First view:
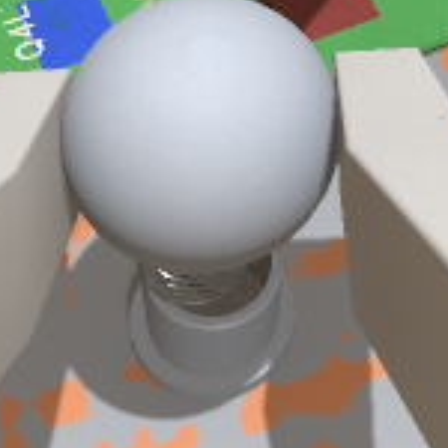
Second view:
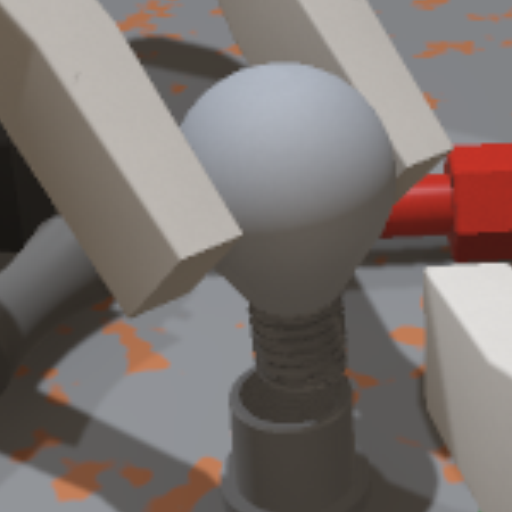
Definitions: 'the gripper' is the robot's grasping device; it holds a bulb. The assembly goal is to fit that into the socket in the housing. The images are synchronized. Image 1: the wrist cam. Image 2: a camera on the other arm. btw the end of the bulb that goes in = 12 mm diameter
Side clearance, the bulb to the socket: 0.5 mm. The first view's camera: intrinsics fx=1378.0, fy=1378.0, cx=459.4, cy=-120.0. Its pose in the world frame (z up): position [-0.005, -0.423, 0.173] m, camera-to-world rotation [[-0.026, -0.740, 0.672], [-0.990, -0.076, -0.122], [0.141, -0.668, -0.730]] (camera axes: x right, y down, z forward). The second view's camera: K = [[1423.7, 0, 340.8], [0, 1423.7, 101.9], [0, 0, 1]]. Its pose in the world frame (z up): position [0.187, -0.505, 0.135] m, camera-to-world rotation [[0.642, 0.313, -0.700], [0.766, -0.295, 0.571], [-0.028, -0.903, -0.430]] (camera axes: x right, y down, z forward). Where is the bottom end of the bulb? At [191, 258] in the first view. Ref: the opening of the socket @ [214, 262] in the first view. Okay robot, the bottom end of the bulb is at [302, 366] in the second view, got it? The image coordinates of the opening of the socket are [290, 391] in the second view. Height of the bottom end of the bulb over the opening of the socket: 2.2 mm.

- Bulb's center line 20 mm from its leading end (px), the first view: [199, 169]
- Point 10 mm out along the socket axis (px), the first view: [215, 219]
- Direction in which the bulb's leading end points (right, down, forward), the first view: [-0.18, 0.65, 0.74]
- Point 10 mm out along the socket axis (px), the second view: [287, 325]
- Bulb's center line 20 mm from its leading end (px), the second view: [288, 231]
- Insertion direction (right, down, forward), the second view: [0.03, 0.90, 0.43]
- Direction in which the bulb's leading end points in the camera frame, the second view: [0.07, 0.89, 0.44]
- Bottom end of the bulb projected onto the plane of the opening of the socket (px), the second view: [302, 380]
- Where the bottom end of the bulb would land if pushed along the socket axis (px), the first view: [191, 267]

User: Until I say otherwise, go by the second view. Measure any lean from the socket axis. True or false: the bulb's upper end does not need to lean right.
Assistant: false

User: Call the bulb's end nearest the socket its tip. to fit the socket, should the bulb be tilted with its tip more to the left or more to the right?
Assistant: left

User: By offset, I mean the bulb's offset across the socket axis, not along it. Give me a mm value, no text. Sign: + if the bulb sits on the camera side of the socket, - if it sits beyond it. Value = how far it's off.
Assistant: -2.1

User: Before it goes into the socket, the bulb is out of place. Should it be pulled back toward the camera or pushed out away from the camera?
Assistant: Pulled back
